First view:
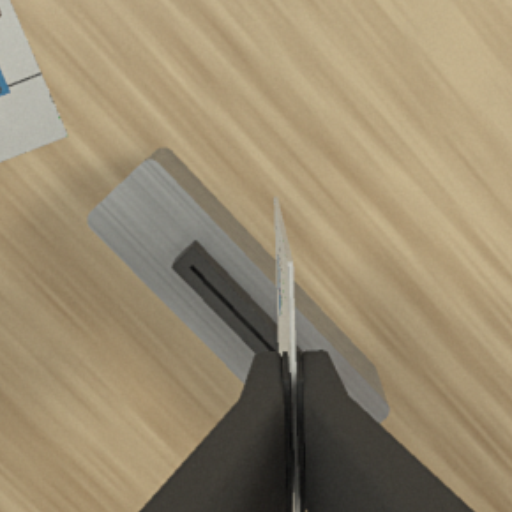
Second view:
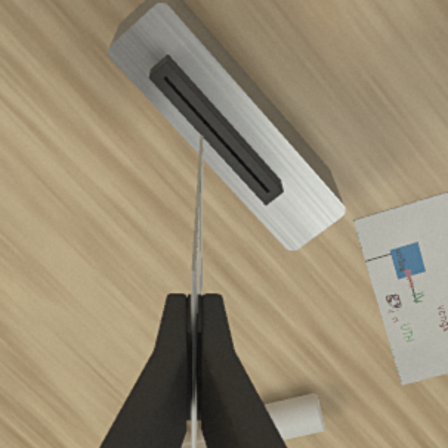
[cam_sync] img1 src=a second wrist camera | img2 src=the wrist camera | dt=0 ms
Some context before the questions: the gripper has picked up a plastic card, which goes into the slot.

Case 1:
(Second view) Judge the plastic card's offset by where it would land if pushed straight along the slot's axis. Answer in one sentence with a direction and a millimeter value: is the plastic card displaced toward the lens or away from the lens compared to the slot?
It is displaced 16 mm away from the lens.

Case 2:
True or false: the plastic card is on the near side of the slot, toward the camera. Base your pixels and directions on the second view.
False

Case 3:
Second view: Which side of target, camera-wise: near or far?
Far.

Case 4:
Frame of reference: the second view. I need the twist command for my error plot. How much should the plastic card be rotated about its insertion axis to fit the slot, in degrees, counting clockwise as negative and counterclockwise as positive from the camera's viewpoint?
41°

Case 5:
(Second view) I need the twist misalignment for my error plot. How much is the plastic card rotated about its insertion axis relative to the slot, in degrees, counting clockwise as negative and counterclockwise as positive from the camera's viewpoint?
-41°

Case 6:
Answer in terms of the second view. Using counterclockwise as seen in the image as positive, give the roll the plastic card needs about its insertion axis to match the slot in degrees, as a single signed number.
41

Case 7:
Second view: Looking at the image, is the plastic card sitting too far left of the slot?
Yes

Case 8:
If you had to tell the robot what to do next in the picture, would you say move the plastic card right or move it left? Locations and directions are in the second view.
I'd say move it right.
